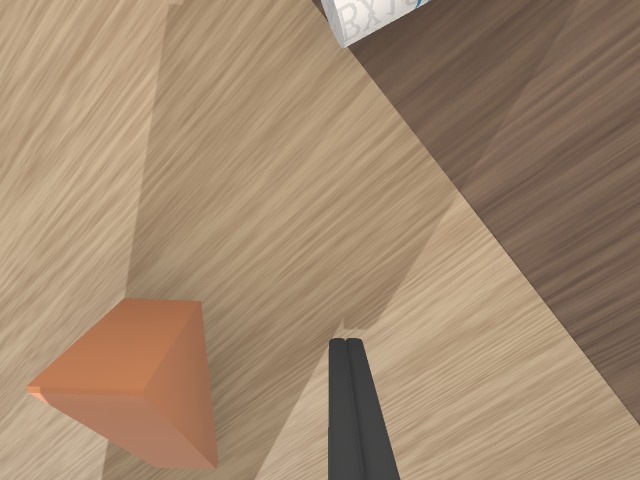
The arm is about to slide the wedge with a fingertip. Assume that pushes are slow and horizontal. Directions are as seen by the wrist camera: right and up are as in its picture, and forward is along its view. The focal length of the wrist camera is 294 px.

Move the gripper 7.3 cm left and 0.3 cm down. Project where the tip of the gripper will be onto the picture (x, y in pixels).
(134, 357)

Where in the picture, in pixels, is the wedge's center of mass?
(157, 395)

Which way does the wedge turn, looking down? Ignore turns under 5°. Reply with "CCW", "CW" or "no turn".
CCW
